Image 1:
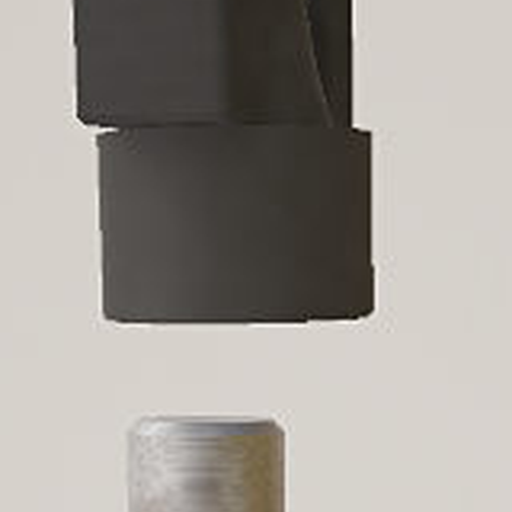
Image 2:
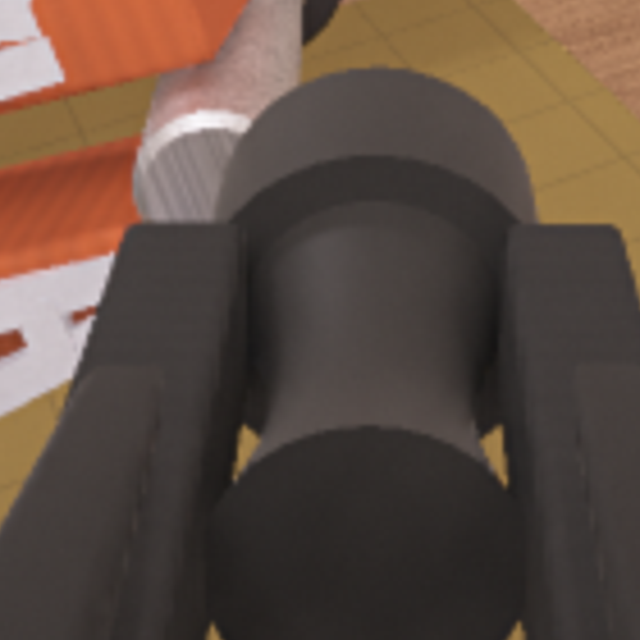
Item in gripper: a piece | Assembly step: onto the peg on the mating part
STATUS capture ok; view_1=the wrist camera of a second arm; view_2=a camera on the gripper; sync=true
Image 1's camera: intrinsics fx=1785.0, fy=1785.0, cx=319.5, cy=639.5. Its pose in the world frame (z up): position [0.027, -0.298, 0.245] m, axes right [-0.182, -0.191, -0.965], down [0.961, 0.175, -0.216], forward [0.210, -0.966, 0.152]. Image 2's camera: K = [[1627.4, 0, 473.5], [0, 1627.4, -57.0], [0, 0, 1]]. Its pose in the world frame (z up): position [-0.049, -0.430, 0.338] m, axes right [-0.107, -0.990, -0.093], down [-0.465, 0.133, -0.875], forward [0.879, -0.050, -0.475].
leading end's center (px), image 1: [238, 318]
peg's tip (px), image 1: [205, 419]
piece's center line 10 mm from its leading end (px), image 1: [235, 176]
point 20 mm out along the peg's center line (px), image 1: [202, 112]
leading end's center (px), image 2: [376, 211]
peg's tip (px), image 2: [213, 191]
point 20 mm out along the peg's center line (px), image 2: [189, 353]
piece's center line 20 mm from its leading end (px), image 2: [371, 391]
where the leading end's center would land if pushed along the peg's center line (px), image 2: [373, 166]
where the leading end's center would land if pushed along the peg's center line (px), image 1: [239, 411]
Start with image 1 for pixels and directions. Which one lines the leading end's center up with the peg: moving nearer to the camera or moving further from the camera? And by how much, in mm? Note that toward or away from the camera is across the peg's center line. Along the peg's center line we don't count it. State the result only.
nearer, 10 mm
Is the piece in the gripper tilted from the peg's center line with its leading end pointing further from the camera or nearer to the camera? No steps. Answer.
further
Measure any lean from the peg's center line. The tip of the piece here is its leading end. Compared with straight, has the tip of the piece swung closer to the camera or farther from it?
farther
